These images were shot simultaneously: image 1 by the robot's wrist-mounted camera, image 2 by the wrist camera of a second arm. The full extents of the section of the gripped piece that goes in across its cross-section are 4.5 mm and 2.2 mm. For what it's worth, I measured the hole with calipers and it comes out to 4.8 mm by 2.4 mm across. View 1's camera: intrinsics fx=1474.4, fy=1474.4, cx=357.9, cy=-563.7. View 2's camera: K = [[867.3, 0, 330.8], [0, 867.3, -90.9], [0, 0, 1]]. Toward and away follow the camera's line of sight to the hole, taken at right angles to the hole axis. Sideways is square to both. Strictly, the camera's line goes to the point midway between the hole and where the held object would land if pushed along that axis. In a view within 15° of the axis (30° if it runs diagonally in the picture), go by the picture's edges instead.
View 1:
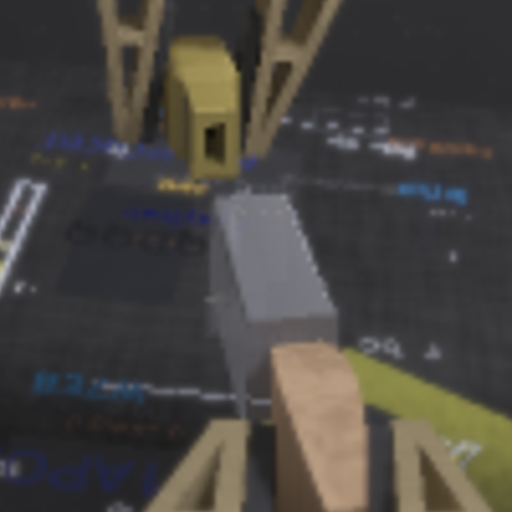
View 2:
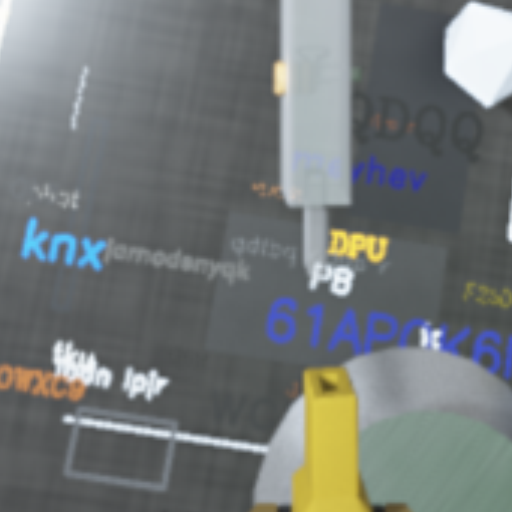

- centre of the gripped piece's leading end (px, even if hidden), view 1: (237, 206)
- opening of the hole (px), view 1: (215, 144)
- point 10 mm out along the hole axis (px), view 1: (225, 173)
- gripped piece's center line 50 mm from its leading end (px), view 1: (316, 456)
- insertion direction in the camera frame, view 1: [-0.20, 0.15, 0.97]
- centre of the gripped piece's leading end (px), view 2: (315, 277)
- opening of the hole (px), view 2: (330, 381)
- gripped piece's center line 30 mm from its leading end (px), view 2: (315, 34)
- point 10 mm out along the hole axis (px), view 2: (329, 297)
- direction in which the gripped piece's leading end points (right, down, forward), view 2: [0.00, 1.00, -0.06]
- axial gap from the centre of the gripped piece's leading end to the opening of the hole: 11.3 mm
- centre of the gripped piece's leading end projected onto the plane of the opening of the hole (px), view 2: (316, 370)
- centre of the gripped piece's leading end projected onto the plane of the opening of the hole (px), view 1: (225, 171)

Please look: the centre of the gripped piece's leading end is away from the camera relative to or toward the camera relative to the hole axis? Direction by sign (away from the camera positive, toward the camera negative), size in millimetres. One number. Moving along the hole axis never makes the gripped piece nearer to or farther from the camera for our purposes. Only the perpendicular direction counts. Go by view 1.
3.3

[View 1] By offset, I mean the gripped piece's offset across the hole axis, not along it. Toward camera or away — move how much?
3.3 mm toward the camera.

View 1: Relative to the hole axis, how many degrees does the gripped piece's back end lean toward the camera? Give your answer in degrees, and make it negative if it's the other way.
0

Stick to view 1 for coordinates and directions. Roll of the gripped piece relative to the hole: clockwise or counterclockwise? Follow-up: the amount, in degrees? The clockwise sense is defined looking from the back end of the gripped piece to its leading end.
Unclear from this view: probably between 11° clockwise and 18° counterclockwise. I'd look again from closer, or from another side.

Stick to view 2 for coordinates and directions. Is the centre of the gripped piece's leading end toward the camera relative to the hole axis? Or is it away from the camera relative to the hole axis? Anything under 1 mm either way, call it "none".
away
